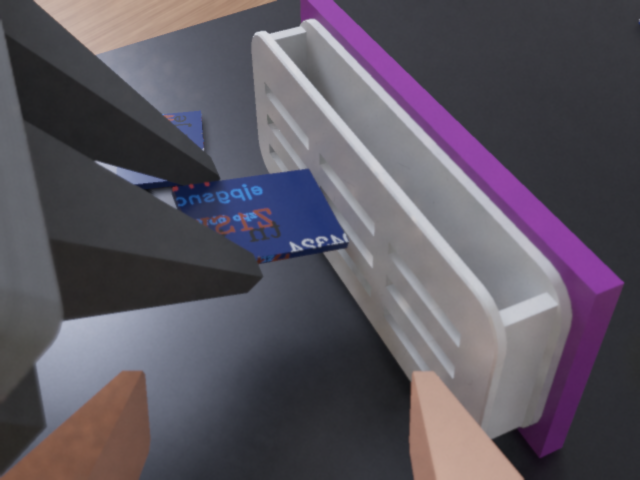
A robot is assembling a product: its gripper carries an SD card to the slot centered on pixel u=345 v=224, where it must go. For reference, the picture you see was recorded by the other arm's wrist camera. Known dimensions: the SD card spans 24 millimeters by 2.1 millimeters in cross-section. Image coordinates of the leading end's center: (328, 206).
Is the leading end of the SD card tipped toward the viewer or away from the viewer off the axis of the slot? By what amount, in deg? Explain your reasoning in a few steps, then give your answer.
If it were straight, the SD card would be seen about 71° from end-on
It's seen about 68° from end-on
Its back end leans 71 - 68 = 3° toward the viewer, so its leading end points away from the viewer
Answer: 3 deg away

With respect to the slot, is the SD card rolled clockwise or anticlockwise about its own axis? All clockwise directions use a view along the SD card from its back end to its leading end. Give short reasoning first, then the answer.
Across its leading end, its midline runs from (308, 171) to (348, 244)
Matched to the slot, that would run from (308, 174) to (349, 241)
So it's rolled about 4° clockwise
Answer: clockwise

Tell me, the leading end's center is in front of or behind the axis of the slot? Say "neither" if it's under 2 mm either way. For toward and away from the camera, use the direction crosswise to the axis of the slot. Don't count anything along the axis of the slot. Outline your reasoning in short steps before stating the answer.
Leading end at (328, 206), slot at (345, 224)
Gap along the axis ≈ 1.1 mm
Pushed straight in, it lands at (332, 205)
Its miss has a component of 5.6 px away from the viewer
Scale that way ≈ 1.52 px/mm
Offset = 5.6 / 1.52 = 3.7 mm
Answer: behind

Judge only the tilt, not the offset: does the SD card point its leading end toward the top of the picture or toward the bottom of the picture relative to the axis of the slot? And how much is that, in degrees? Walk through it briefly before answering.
Leading end at (328, 206)
20 mm back along its center line: (241, 220)
If it were straight, that would be at (243, 234)
The difference has a component of 13.6 px toward the top of the picture
At about 4.72 px/mm, that's 13.6 / 4.72 = 2.9 mm
Its back end leans asin(2.9 / 20) = 8° that way, so its leading end points toward the bottom of the picture
Answer: 8 deg down
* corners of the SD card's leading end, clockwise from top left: (309, 168), (349, 241), (348, 248), (308, 175)
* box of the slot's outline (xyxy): [319, 184, 372, 268]
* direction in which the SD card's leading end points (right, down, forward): [0.92, -0.16, 0.36]
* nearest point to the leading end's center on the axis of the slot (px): (340, 226)
